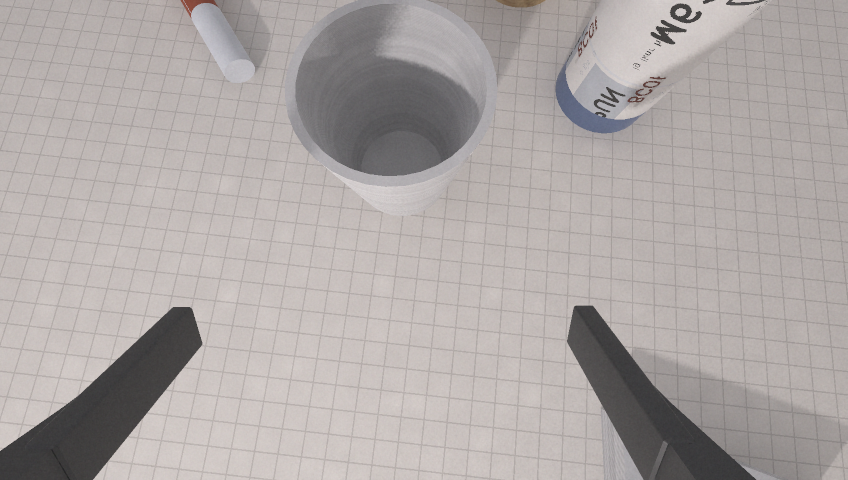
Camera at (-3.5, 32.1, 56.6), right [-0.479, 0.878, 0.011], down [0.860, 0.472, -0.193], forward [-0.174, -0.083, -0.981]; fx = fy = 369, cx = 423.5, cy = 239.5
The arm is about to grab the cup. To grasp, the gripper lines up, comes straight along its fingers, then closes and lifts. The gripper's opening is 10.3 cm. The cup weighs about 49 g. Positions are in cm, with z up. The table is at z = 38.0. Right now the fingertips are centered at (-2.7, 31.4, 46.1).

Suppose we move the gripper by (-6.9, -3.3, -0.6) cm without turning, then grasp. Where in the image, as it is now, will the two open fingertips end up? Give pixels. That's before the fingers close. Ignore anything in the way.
(247, 89) and (556, 90)

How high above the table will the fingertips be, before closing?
7.5 cm

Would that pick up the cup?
Yes

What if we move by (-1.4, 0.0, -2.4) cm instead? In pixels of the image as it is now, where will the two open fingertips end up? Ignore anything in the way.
(262, 287) and (558, 286)

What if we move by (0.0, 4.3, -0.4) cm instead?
(334, 400) and (702, 398)
